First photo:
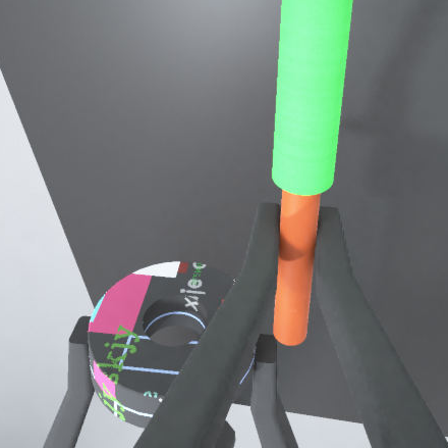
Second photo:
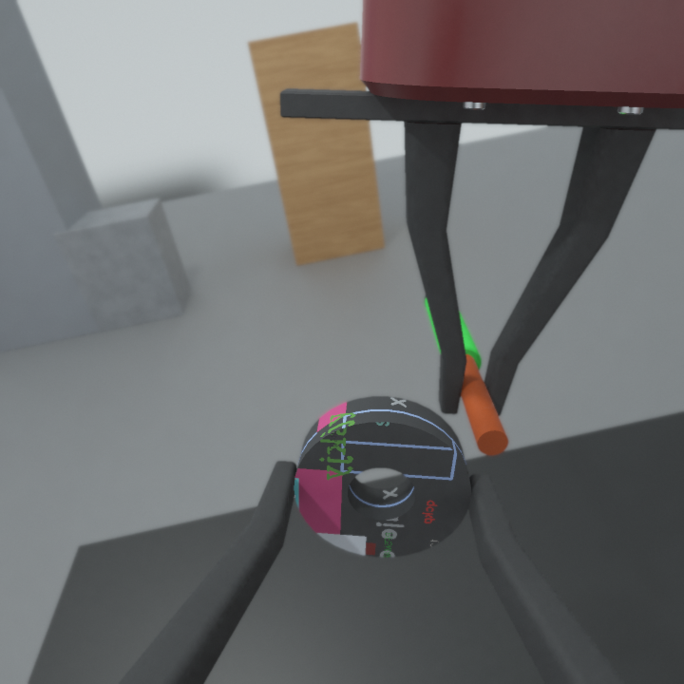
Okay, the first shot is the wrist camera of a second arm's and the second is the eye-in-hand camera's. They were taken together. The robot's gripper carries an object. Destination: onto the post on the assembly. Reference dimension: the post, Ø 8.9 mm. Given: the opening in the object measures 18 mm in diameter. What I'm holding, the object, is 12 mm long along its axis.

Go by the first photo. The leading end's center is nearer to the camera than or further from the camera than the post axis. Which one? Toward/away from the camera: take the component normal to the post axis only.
further
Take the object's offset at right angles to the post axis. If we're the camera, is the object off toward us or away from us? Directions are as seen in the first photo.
away from us
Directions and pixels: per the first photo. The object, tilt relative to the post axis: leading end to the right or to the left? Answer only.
right
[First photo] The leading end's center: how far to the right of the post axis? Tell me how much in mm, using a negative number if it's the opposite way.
-31
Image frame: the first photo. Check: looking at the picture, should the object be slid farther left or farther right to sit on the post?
Farther right
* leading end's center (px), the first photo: (175, 319)
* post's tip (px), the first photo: (289, 331)
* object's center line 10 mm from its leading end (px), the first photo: (174, 345)
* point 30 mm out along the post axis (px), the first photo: (283, 409)
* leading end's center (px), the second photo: (381, 464)
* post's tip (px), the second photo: (492, 443)
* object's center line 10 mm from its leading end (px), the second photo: (381, 489)
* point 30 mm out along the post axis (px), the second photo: (523, 523)
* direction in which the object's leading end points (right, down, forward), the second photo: [0.07, -0.44, 0.90]
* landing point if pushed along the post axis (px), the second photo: (380, 453)
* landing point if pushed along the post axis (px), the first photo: (174, 305)
